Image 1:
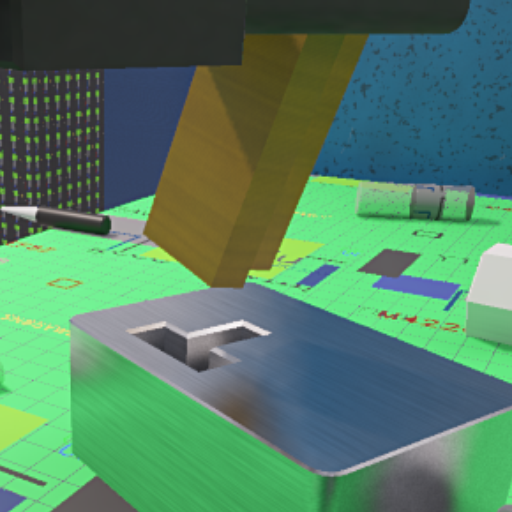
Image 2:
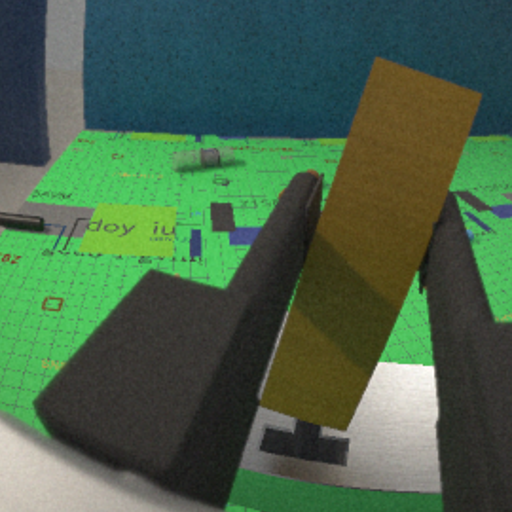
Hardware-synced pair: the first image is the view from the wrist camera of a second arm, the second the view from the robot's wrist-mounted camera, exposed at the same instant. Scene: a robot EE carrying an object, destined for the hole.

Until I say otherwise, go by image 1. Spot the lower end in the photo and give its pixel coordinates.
(219, 261)
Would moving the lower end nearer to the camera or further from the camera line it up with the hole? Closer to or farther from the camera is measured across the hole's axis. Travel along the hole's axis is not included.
nearer
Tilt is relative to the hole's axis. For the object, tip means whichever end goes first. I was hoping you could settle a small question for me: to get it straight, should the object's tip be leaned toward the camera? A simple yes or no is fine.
Yes
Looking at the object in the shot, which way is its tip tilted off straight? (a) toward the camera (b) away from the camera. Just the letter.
b
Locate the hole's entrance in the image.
(210, 337)
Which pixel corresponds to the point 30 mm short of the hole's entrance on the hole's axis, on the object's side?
(217, 221)
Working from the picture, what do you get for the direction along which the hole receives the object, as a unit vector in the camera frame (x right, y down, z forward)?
[-0.01, 0.90, 0.43]
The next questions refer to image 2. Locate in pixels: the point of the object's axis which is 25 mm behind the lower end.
(327, 342)
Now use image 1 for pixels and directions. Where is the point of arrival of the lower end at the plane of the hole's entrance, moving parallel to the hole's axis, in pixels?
(214, 336)
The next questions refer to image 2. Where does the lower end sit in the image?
(307, 394)
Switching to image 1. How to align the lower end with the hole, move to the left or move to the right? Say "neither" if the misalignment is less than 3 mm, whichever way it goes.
neither
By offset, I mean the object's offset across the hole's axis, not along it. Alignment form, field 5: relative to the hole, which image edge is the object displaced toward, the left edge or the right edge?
Right edge
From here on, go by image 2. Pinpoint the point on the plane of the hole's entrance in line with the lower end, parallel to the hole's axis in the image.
(307, 423)
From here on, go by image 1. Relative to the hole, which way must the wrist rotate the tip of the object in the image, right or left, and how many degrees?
Right, 16.5 degrees
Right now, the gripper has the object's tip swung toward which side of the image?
Left
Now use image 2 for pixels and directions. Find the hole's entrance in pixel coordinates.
(307, 426)
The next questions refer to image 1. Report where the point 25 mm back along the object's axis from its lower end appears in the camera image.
(256, 163)
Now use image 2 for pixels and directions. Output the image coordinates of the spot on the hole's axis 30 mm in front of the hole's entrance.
(308, 379)
